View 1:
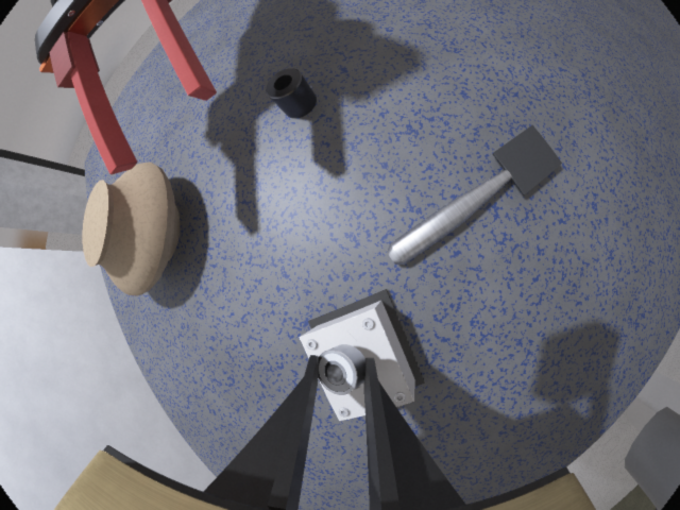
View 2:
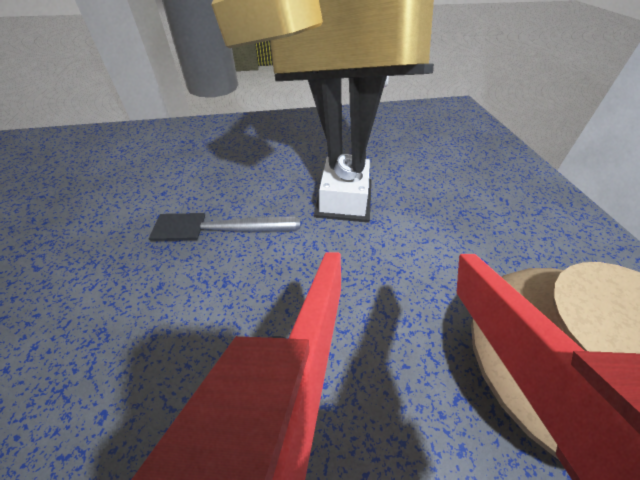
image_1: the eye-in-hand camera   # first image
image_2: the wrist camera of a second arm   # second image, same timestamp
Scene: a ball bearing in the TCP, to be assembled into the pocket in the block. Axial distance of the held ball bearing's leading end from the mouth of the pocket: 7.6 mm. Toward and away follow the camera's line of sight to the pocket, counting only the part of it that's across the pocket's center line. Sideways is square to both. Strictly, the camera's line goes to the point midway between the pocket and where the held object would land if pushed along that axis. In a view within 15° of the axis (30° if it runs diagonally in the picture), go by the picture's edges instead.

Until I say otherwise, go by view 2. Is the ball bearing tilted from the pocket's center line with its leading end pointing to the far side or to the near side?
far side

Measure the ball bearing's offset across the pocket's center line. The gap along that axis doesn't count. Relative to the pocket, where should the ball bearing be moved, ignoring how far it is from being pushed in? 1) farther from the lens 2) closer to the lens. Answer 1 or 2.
1

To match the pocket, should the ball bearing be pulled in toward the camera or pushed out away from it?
Pushed out

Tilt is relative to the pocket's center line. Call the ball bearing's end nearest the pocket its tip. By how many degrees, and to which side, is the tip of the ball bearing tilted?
15° to the left

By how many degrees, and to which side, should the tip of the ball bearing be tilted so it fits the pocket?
15° to the right

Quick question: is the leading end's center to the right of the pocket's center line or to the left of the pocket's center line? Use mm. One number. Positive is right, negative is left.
-4.8

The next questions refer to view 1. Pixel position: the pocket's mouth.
x=346, y=371

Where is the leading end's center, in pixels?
x=347, y=366

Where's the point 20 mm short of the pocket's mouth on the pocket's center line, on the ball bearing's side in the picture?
x=334, y=388

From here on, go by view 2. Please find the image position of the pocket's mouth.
x=350, y=175

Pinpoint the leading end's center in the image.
x=345, y=170

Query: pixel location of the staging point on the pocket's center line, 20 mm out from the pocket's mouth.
x=352, y=156

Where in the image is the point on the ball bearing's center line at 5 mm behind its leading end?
x=347, y=166

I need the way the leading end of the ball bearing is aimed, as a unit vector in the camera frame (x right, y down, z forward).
[-0.26, 0.53, 0.80]

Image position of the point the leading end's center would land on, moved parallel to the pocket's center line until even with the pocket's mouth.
x=345, y=177

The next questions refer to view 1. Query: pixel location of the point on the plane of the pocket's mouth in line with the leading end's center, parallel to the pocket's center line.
x=351, y=360
